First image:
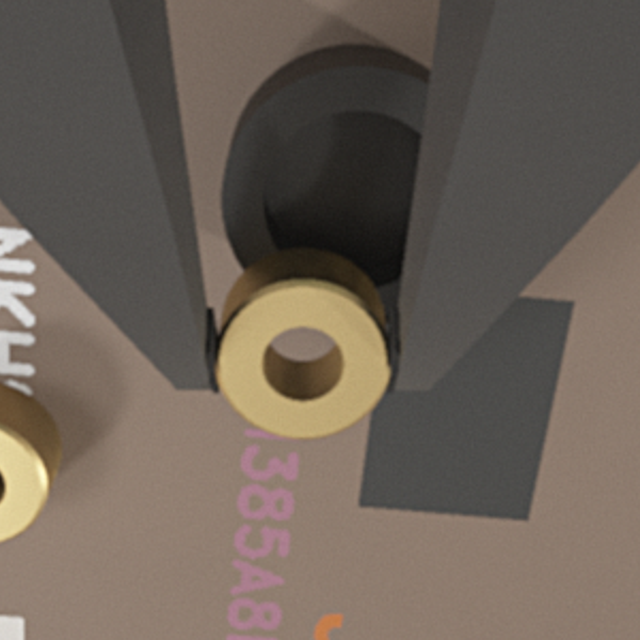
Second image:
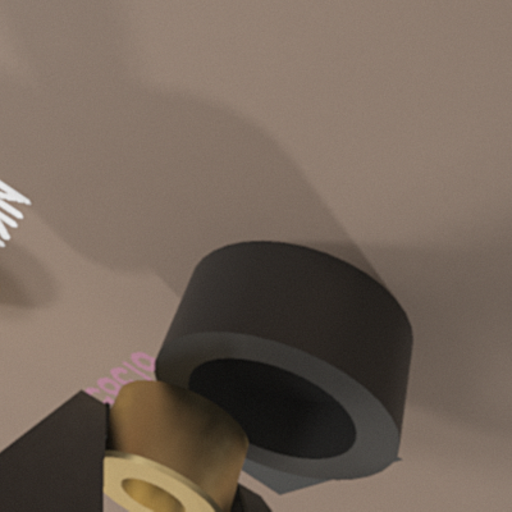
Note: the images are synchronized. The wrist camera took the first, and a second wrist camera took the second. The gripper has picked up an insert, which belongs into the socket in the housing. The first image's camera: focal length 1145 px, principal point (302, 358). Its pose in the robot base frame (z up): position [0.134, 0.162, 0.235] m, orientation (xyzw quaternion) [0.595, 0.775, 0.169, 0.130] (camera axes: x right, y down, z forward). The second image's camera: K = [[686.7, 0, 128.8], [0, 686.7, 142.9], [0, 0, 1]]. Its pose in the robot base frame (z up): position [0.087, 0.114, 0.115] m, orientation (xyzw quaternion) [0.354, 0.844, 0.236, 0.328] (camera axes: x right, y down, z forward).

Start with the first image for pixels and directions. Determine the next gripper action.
Shift the insert 10.2 mm right and 21.2 mm closer to the camera. Then slide it straight in.
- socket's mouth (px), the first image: (356, 203)
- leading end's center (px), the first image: (302, 325)
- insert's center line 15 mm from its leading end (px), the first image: (302, 362)
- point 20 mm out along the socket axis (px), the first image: (361, 243)
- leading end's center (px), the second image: (180, 422)
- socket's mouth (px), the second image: (268, 410)
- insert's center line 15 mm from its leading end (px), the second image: (154, 493)
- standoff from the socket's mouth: 0.2 mm
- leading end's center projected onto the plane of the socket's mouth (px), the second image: (181, 421)
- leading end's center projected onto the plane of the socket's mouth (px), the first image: (302, 325)

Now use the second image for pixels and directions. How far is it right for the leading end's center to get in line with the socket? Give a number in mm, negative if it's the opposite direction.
14.9

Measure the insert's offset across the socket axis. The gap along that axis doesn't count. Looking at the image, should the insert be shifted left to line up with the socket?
No
